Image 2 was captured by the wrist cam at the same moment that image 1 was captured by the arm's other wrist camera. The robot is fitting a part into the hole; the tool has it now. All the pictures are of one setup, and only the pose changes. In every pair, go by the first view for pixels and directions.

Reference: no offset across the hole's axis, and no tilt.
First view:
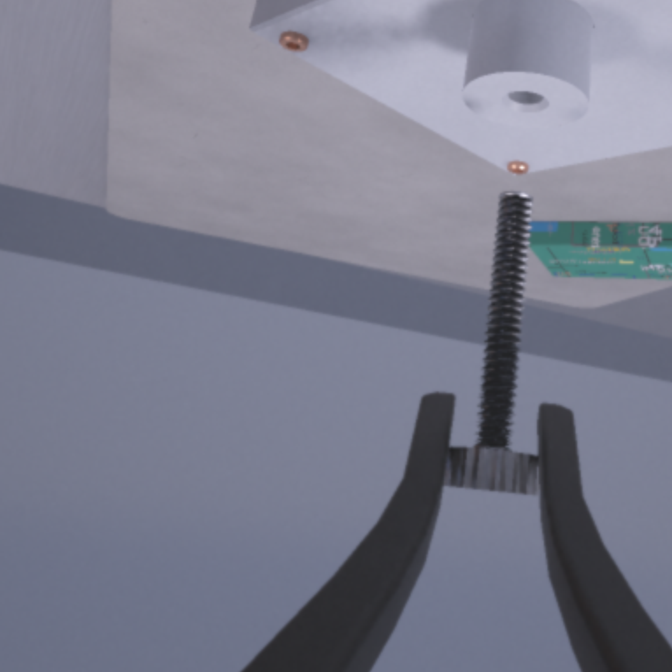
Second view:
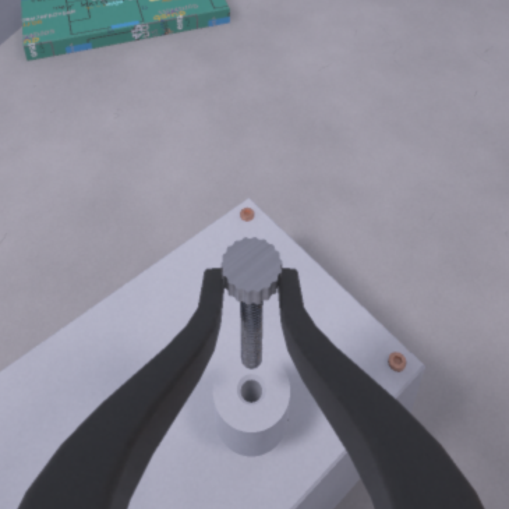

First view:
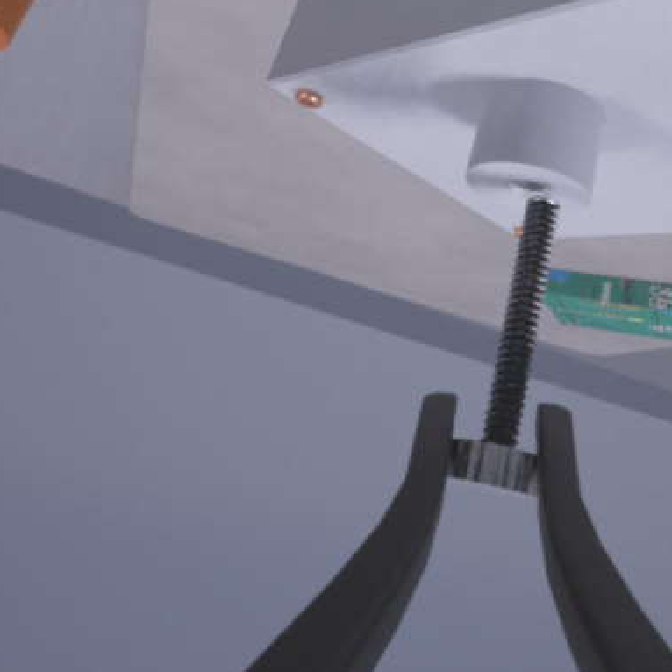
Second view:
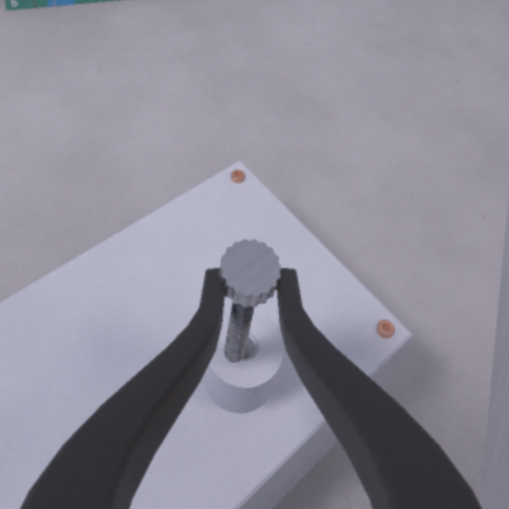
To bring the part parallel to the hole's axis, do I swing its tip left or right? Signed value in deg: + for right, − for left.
0

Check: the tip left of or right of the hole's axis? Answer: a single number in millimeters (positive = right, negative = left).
+2.6

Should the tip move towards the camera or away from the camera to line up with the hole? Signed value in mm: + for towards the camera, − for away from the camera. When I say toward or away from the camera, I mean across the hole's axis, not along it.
-2.9

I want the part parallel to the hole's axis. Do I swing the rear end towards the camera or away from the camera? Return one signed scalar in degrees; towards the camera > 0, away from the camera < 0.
-2
